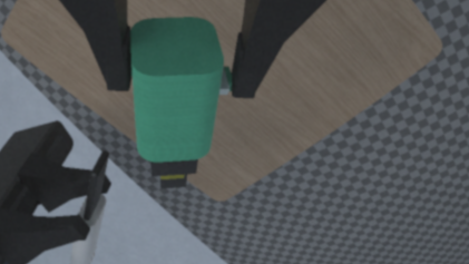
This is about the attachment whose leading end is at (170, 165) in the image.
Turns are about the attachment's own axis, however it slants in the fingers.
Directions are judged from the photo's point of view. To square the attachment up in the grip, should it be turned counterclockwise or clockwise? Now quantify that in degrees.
8.5° clockwise

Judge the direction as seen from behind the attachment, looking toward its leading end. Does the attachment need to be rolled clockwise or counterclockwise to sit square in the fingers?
Clockwise

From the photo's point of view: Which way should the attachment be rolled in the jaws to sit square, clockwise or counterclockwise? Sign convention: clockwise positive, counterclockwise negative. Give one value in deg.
+8.5
